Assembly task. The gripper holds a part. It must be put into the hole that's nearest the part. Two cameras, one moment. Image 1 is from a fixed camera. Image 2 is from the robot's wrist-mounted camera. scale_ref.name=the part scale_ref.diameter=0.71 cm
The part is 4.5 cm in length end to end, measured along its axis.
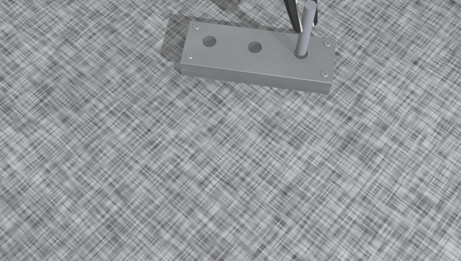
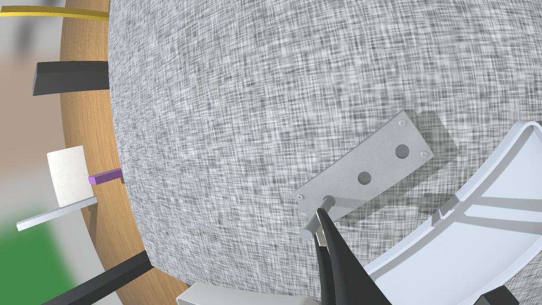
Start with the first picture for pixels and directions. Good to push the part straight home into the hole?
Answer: Yes. It's lined up and straight, so push it straight in.
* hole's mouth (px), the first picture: [300, 53]
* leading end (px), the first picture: [300, 51]
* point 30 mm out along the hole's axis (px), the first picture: [307, 24]
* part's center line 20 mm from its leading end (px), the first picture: [304, 32]
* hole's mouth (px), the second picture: [329, 201]
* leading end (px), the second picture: [328, 202]
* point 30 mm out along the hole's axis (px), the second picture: [316, 220]
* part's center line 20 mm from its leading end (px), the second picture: [320, 214]
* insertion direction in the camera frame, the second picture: [0.47, -0.19, 0.86]
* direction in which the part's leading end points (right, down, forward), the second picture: [0.47, -0.19, 0.86]
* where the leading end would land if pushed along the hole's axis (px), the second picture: [329, 200]
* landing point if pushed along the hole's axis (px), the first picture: [300, 53]
